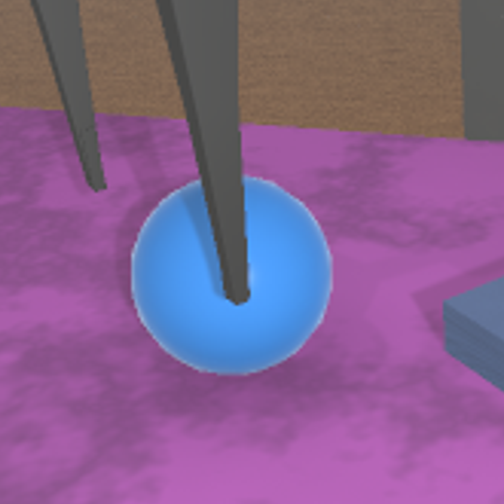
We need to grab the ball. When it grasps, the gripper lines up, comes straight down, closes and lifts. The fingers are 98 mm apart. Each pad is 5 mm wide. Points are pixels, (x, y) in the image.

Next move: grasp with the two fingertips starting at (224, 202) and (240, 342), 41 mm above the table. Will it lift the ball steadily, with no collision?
Yes.
